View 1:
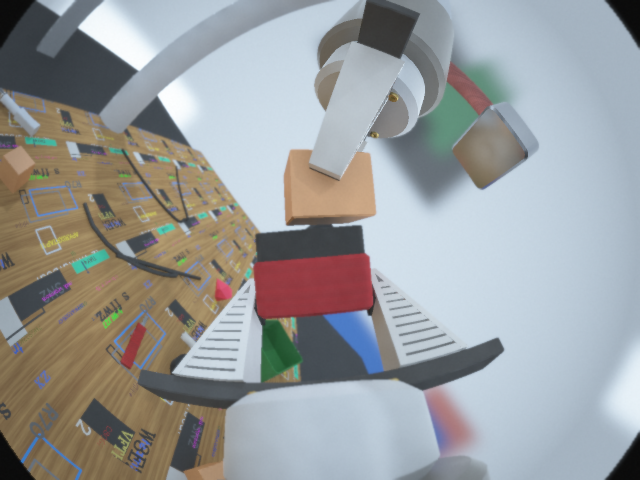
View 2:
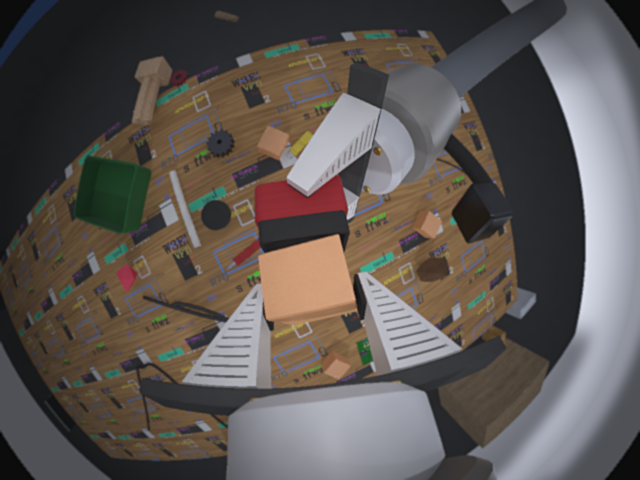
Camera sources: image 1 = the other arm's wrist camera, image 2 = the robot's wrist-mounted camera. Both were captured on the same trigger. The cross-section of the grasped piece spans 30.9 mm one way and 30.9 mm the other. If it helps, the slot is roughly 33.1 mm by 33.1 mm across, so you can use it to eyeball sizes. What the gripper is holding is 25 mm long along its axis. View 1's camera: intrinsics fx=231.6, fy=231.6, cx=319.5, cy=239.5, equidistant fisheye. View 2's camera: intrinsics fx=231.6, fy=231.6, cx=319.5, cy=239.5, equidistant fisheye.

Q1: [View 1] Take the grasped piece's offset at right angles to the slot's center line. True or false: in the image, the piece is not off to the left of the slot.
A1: True
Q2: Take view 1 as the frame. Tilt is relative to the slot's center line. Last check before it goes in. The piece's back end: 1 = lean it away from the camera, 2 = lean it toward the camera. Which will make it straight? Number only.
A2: 1
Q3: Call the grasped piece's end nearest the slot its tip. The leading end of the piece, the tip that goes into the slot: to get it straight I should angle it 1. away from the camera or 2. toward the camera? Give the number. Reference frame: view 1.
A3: 2
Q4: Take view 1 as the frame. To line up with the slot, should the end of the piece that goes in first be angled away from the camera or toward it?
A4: toward
